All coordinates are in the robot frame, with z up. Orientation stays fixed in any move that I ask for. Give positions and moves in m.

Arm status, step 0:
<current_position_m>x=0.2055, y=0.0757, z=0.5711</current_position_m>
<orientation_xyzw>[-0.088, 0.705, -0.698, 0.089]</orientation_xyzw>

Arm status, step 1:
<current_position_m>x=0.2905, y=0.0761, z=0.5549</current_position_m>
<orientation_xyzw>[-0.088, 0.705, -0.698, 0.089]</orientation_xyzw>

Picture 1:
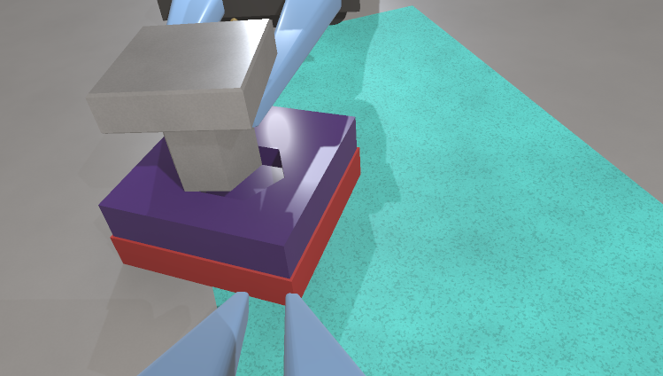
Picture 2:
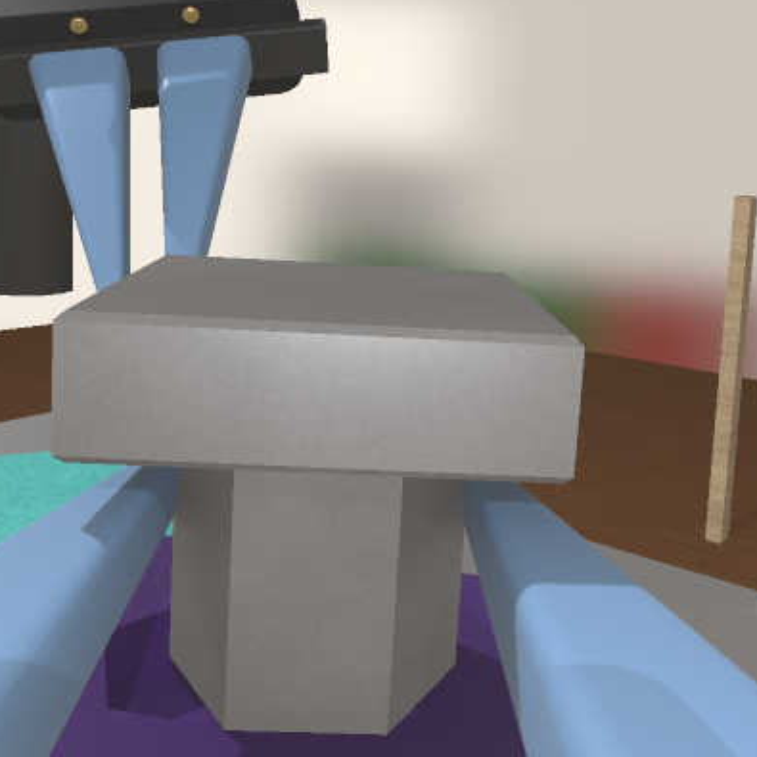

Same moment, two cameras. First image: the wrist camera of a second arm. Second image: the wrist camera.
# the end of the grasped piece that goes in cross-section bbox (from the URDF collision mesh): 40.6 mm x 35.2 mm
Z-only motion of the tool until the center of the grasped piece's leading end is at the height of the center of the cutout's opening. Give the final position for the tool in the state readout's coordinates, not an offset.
x=0.2905, y=0.0761, z=0.5544

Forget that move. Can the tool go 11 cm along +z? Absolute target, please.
x=0.2905, y=0.0761, z=0.6649

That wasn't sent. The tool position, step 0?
x=0.2055, y=0.0757, z=0.5711
